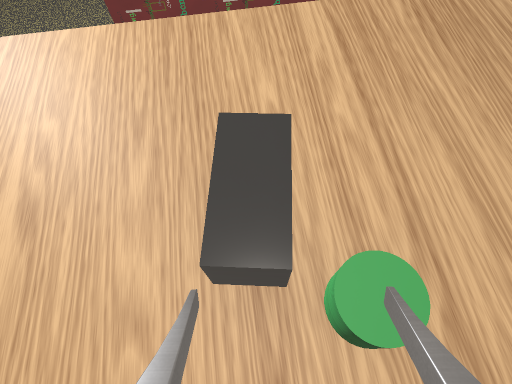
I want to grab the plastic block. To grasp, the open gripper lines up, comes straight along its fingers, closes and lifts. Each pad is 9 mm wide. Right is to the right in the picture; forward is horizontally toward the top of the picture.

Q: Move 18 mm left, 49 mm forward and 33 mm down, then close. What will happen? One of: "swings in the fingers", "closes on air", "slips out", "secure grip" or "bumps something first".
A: secure grip
